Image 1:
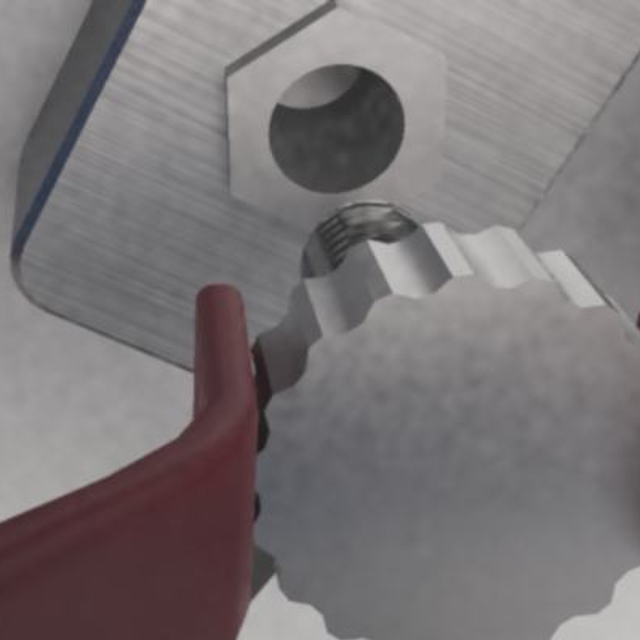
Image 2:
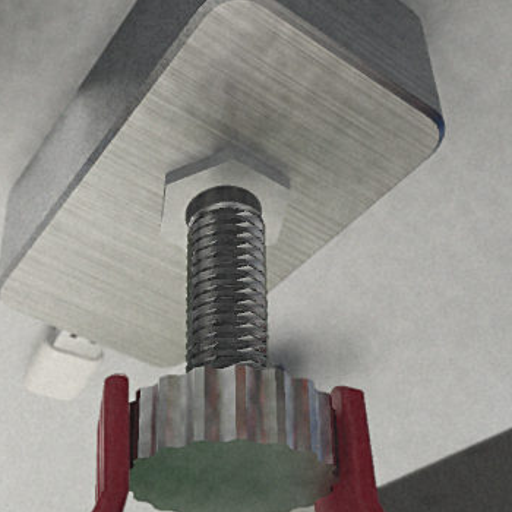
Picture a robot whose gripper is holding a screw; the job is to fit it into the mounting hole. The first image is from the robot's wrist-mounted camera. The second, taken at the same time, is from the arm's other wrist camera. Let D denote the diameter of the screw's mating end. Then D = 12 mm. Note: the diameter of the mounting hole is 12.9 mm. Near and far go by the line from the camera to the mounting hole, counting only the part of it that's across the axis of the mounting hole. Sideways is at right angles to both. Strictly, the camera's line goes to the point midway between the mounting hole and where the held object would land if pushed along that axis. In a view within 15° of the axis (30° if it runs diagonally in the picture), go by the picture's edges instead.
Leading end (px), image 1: (364, 260)
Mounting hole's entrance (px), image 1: (336, 130)
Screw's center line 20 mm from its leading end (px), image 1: (404, 347)
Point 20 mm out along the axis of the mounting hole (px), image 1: (370, 221)
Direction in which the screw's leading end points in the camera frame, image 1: [-0.03, -0.44, 0.90]
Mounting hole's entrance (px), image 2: (223, 215)
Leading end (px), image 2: (225, 226)
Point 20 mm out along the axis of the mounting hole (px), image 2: (226, 307)
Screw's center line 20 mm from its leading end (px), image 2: (227, 338)
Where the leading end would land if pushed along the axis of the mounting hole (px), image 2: (224, 176)
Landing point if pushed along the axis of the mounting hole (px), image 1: (346, 210)
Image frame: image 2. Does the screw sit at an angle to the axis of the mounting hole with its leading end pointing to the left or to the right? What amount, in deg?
Right, 1.3°
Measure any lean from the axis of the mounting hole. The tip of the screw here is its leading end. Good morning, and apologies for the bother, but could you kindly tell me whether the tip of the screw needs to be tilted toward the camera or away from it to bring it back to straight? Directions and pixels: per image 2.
Away
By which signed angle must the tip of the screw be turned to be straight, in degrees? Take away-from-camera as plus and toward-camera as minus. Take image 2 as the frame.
+6.6°
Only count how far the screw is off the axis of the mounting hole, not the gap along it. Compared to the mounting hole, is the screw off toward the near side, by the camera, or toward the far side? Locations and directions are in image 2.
Toward the near side, 8.3 mm.
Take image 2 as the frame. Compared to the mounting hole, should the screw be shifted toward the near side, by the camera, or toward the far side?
Toward the far side, 8.3 mm.
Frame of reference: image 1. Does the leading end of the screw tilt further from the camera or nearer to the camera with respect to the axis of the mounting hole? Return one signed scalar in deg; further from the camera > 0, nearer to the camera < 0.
6.3
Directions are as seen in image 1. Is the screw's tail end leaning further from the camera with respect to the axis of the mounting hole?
No
